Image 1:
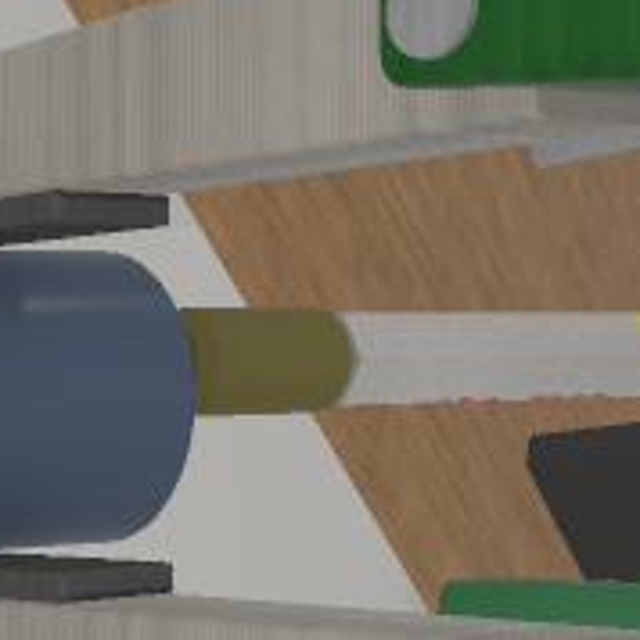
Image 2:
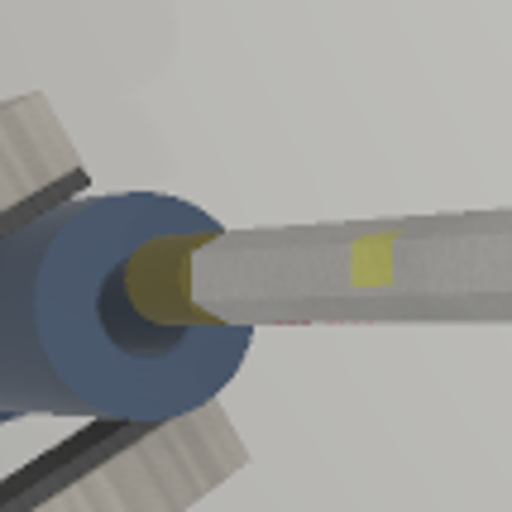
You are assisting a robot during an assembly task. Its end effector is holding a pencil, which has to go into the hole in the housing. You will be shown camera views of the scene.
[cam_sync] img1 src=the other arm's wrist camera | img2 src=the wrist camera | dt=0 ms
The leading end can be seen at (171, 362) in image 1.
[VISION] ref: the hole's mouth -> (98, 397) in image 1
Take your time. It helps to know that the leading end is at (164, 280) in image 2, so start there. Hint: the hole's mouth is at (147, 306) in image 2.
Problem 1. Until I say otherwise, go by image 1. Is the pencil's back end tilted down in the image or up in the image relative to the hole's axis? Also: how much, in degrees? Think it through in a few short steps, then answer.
Leading end at (171, 362)
30 mm back along its center line: (485, 357)
If it were straight, that would be at (485, 357)
The difference has a component of 0.0 px down in the image
At about 13.27 px/mm, that's 0.0 / 13.27 = 0.0 mm
Its back end leans asin(0.0 / 30) = 0° that way
Answer: 0 degrees
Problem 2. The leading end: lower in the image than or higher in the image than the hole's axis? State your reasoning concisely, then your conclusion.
Leading end at (171, 362), hole at (98, 397)
Gap along the axis ≈ 6.4 mm
Pushed straight in, it lands at (96, 364)
Its miss has a component of 33.8 px up in the image
Scale that way ≈ 14.81 px/mm
Offset = 33.8 / 14.81 = 2.3 mm
Answer: Higher
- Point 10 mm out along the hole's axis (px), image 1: (214, 394)
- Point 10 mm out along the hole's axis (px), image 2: (192, 305)
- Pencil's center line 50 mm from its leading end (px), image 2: (433, 268)
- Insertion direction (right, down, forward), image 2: [-0.58, -0.05, 0.81]
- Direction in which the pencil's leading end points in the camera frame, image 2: [-0.58, -0.05, 0.81]
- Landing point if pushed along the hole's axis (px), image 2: (136, 282)
